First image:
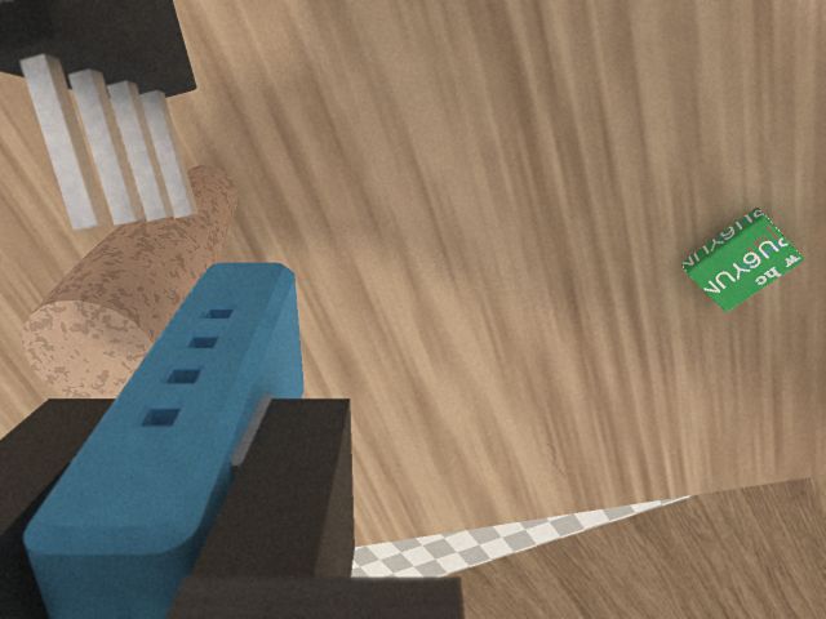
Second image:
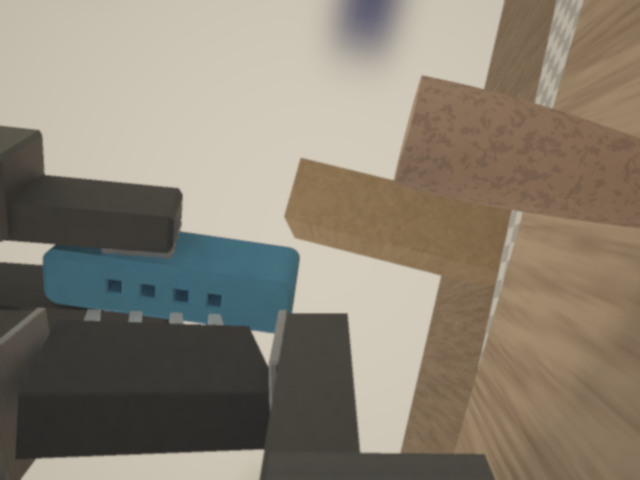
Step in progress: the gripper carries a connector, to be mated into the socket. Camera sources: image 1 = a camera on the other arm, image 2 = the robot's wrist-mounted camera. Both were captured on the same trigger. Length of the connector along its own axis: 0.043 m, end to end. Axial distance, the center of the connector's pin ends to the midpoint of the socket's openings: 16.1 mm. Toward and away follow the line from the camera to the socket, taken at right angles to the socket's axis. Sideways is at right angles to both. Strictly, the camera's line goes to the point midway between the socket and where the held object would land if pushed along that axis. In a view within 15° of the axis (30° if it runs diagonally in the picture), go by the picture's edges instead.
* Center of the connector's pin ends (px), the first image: (146, 220)
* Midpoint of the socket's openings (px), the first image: (192, 356)
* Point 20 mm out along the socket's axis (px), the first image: (166, 194)
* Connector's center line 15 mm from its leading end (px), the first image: (106, 86)
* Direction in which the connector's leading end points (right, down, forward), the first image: [0.23, 0.96, 0.16]
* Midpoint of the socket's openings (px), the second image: (164, 294)
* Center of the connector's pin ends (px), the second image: (156, 317)
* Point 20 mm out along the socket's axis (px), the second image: (135, 341)
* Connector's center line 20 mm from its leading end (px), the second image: (155, 355)
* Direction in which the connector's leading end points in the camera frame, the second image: [-0.29, -0.19, 0.94]
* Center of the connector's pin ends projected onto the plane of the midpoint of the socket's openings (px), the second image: (177, 281)
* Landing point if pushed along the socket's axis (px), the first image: (168, 344)
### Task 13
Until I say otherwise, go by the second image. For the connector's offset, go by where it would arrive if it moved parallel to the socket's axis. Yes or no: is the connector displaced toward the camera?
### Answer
Yes
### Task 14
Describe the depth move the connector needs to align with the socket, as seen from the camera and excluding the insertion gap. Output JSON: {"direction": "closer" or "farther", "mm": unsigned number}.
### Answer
{"direction": "farther", "mm": 4.7}
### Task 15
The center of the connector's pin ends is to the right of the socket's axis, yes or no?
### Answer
Yes
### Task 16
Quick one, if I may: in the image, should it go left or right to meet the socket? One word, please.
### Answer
left
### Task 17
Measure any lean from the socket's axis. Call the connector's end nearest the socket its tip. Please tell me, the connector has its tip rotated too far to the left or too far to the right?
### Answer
Too far to the left.
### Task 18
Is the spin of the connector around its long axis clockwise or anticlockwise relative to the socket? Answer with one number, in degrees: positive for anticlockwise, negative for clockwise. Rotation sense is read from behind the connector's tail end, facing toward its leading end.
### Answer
-1
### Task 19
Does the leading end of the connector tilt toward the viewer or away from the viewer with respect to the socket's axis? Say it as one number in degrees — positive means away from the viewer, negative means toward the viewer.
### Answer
19
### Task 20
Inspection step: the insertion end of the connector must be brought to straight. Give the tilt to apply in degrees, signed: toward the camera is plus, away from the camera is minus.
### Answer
19°
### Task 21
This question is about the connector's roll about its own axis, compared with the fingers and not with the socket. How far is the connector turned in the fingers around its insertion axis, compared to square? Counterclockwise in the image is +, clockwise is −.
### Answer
-8°
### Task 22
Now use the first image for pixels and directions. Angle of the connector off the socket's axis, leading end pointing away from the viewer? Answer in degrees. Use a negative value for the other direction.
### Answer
-20
